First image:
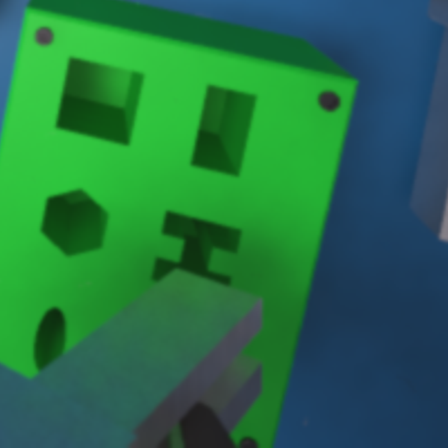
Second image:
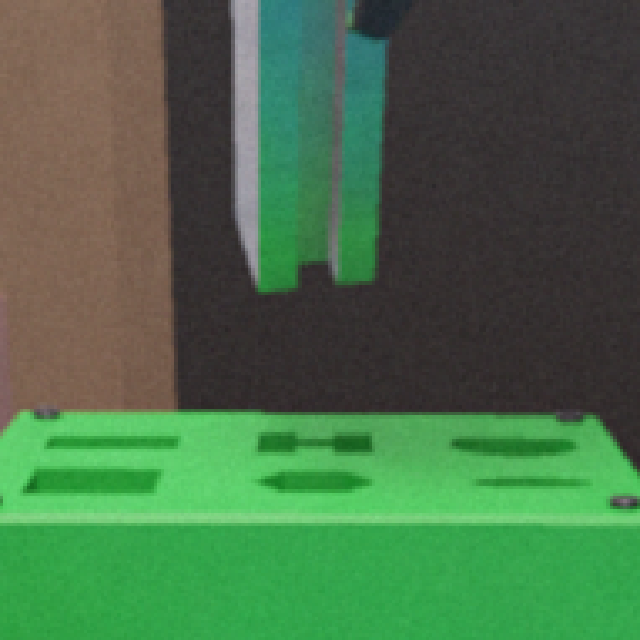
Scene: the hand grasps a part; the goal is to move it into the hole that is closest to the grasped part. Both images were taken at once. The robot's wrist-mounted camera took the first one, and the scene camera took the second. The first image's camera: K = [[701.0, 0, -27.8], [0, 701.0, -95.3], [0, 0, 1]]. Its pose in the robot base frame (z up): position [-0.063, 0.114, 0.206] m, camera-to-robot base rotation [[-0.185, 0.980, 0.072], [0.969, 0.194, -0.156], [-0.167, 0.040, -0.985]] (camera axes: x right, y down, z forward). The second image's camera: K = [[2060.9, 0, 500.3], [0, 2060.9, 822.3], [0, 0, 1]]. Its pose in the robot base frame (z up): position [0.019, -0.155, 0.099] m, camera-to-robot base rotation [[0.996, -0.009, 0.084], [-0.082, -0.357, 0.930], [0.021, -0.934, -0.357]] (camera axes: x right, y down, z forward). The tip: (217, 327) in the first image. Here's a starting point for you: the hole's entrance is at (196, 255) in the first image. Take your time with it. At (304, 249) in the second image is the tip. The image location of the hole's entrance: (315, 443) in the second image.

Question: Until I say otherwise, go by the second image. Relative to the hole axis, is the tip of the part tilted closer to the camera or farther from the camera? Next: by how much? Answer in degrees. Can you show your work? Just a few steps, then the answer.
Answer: If it were straight, the part would be seen about 85° from end-on
It's seen about 52° from end-on
Its tail end leans 85 - 52 = 33° closer to the camera, so its tip points farther from the camera
Answer: farther, 33°

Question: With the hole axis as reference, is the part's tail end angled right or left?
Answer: right

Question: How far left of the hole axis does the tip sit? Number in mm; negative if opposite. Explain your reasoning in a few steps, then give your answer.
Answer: Tip at (304, 249), hole at (315, 443)
Gap along the axis ≈ 28.1 mm
Pushed straight in, it lands at (306, 443)
Its miss has a component of 8.4 px left
Scale that way ≈ 6.73 px/mm
Offset = 8.4 / 6.73 = 1.2 mm
Answer: 1.2

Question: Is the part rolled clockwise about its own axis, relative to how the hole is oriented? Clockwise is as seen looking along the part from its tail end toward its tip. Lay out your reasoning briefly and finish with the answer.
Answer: Across its tip, its midline runs from (247, 254) to (360, 243)
Matched to the hole, that would run from (246, 246) to (362, 251)
So it's rolled about 12° counterclockwise
Answer: no

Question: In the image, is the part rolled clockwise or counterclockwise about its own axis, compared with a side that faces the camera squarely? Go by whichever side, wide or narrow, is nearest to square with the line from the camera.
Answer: counterclockwise
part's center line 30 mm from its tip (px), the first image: (139, 404)
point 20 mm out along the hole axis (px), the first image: (210, 308)
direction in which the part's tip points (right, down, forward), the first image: [0.67, 0.04, 0.74]
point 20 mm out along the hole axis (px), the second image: (313, 306)
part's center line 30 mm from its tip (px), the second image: (307, 64)
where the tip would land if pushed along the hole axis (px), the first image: (195, 249)
